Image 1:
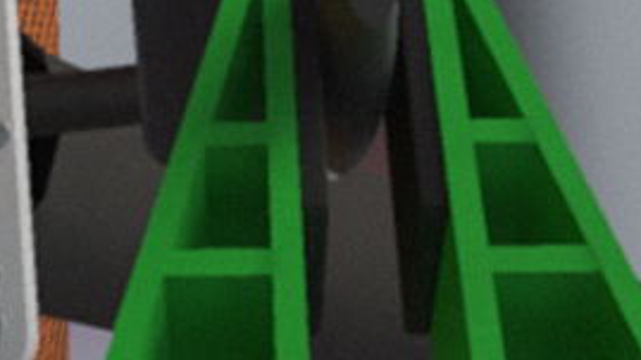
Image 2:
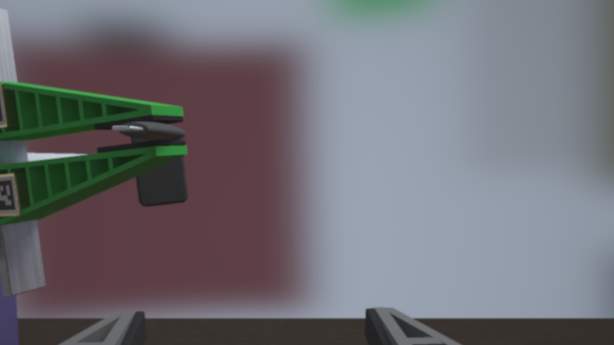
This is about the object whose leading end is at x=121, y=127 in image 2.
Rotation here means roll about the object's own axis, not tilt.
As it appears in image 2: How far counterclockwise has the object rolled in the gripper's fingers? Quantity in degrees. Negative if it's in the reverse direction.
-6

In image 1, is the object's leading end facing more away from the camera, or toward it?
Away

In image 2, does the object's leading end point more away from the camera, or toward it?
Toward
